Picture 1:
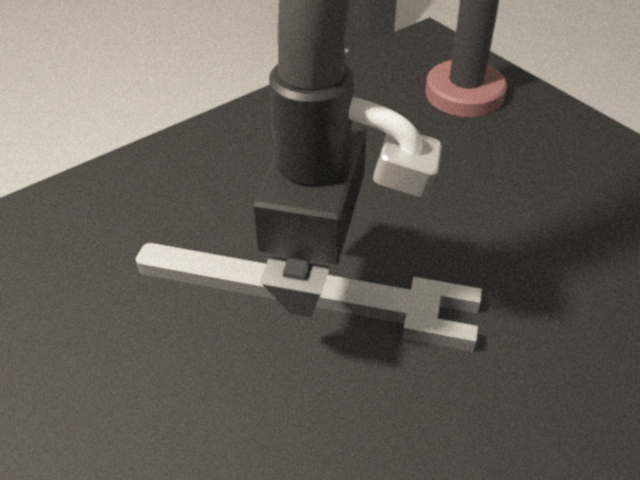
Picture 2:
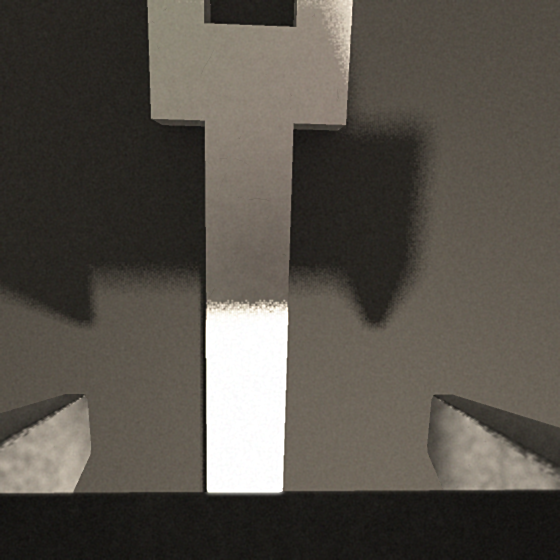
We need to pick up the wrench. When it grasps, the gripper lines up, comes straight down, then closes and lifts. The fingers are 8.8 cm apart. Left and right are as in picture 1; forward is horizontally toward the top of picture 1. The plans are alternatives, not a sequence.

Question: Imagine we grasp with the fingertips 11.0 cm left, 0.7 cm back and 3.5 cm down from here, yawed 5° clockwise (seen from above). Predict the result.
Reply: A finger hits the wrench on the way in.

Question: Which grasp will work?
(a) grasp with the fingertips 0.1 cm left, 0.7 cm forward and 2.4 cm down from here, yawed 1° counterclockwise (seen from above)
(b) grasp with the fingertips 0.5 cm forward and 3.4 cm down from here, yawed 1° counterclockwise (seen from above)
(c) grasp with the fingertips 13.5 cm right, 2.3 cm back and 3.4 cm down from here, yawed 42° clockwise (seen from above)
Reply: (b)

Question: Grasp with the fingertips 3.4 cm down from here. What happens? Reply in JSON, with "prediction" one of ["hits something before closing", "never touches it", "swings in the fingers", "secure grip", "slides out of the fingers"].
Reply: {"prediction": "secure grip"}

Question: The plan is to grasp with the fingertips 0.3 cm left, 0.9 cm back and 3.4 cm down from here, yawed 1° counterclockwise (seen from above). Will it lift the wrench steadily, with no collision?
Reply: Yes
